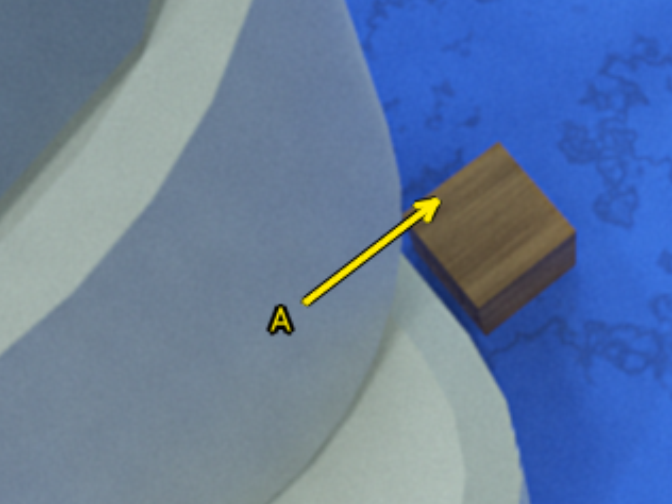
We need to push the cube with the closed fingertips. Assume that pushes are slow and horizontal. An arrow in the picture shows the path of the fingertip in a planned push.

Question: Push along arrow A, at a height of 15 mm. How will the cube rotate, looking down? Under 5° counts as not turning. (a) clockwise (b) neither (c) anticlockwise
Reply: a
